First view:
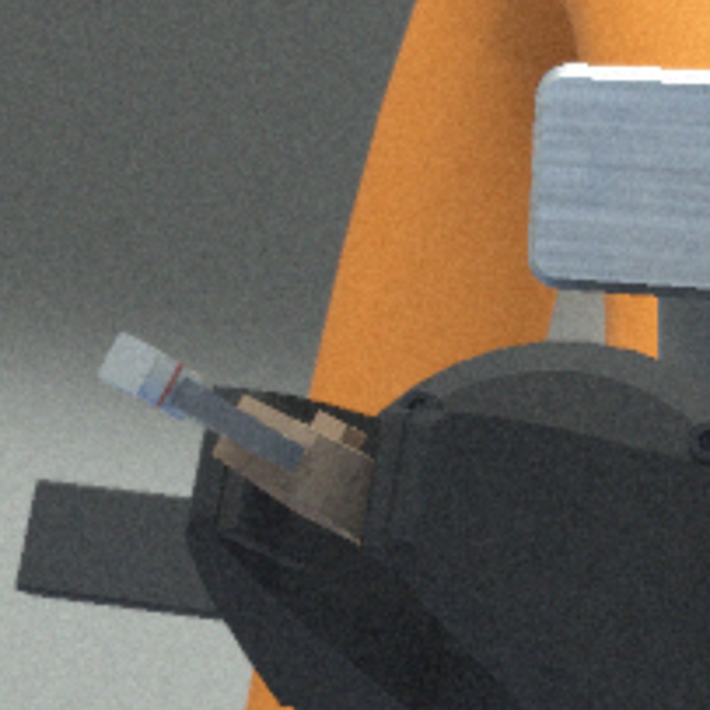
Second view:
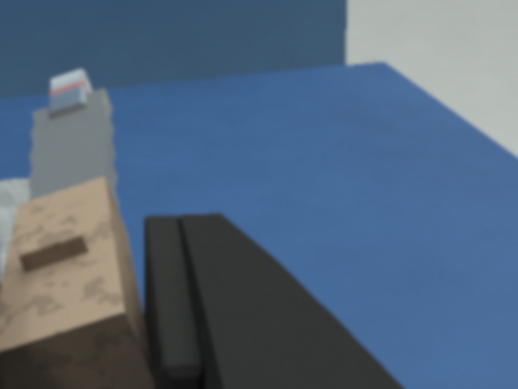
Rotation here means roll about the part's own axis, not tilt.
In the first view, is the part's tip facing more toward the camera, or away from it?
Toward

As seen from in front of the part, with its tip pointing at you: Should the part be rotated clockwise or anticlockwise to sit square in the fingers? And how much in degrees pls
19° anticlockwise

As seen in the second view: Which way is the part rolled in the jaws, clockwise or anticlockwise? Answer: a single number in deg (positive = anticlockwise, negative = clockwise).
19

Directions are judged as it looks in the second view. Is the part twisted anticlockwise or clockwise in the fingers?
Anticlockwise

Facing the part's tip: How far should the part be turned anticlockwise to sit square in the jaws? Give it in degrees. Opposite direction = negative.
19
